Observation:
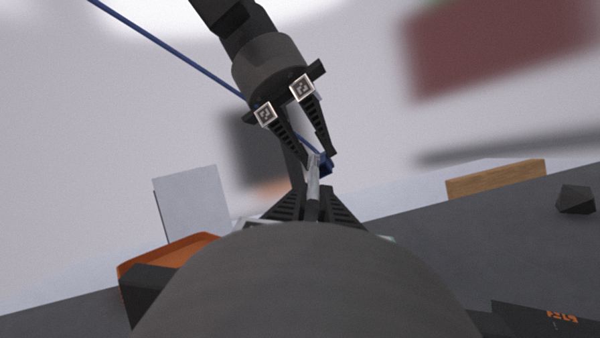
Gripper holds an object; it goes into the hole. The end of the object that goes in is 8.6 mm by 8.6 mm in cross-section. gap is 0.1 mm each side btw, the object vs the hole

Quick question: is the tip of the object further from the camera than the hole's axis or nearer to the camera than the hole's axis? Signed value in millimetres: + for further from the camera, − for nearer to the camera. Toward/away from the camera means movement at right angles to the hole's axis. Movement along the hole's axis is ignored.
-10.4
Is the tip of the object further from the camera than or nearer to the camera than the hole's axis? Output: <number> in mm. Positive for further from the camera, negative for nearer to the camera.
-10.4
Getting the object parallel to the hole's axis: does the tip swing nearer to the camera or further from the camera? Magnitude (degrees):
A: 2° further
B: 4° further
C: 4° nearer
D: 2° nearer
D
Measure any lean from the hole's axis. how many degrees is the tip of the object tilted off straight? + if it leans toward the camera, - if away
-2°
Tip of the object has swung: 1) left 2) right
1
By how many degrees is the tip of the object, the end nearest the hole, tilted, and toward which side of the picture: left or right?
2° to the left
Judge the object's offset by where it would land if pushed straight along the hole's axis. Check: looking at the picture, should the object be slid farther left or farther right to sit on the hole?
Farther right
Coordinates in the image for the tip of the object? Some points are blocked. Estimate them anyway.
(313, 158)
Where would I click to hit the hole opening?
(322, 170)
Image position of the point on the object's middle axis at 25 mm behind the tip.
(313, 170)
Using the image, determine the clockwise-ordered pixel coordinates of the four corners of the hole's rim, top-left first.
(315, 168), (324, 163), (329, 172), (320, 177)
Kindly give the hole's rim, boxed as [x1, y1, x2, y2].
[315, 163, 329, 177]
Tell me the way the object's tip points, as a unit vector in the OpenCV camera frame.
[0.07, -0.36, 0.93]
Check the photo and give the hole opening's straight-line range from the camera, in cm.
17.8 cm
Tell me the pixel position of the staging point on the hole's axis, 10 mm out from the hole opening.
(322, 175)
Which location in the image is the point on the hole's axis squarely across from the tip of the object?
(322, 171)
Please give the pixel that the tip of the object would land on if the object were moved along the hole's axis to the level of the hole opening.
(313, 157)
